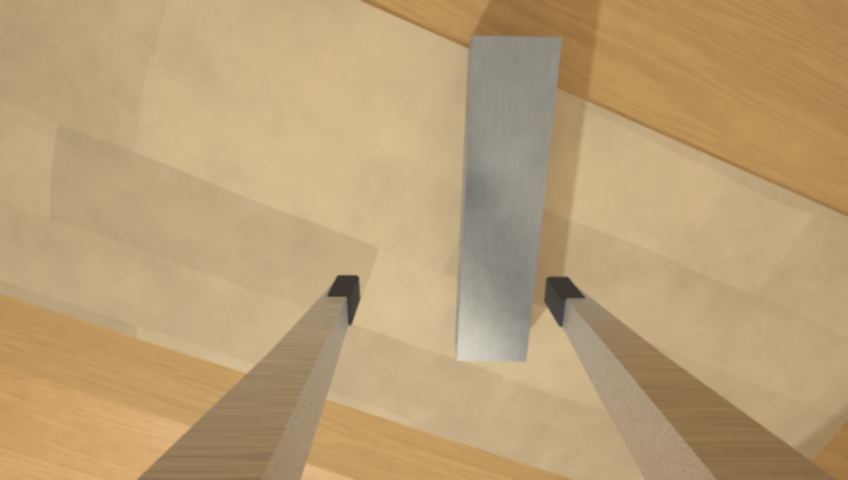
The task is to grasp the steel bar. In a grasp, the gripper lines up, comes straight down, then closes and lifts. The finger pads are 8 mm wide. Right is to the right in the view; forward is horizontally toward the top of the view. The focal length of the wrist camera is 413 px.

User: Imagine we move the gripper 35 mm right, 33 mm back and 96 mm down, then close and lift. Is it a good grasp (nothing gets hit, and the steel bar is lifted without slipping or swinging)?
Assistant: No
